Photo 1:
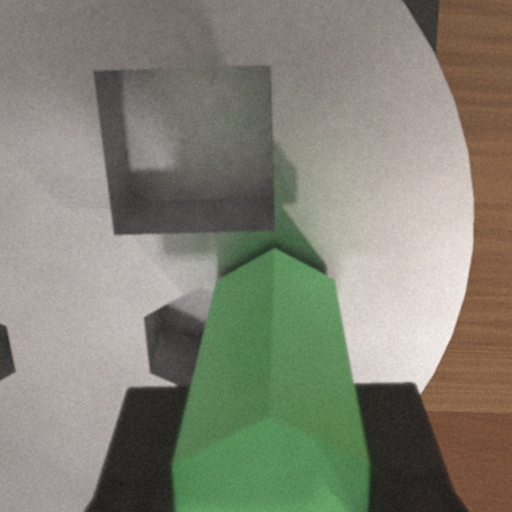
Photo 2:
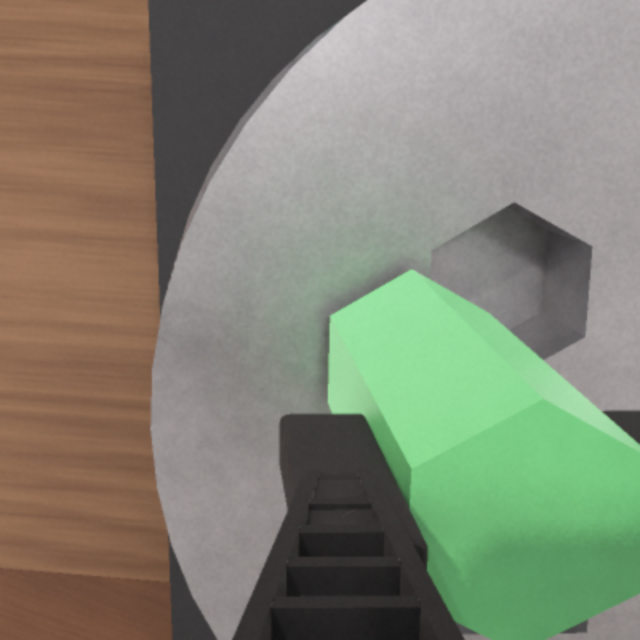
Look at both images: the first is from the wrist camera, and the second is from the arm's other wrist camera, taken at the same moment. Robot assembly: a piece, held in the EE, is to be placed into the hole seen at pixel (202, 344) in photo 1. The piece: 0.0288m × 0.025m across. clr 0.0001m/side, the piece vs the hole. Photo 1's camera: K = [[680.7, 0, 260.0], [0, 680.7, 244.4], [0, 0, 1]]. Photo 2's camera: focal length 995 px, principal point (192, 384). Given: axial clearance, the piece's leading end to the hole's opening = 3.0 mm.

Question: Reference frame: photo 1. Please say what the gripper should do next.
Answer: Swing the piece's rear end 3° farther from the camera, pivoting on its tip. Move the piece 15.4 mm left and 11.0 mm farther from the camera. Then push it straight in.
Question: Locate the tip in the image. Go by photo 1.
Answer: (275, 311)
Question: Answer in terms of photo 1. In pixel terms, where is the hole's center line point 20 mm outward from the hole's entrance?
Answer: (194, 397)
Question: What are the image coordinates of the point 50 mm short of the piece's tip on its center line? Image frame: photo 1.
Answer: (272, 460)
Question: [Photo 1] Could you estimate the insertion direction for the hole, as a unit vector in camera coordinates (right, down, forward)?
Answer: [0.00, -0.39, 0.92]
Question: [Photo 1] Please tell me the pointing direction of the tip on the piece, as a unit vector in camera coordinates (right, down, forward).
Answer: [0.03, -0.34, 0.94]
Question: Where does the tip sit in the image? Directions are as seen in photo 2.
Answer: (407, 358)
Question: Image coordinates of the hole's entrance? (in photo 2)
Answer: (509, 294)
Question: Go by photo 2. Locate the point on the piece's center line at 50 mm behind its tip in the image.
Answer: (499, 489)
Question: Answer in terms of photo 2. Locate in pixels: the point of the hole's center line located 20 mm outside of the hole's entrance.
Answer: (549, 319)
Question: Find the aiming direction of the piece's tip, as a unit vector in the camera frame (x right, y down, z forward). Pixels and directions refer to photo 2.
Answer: [0.00, -0.32, 0.95]
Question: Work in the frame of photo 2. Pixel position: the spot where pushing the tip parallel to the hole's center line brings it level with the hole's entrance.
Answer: (403, 353)
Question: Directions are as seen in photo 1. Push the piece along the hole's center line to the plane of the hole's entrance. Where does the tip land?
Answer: (275, 304)
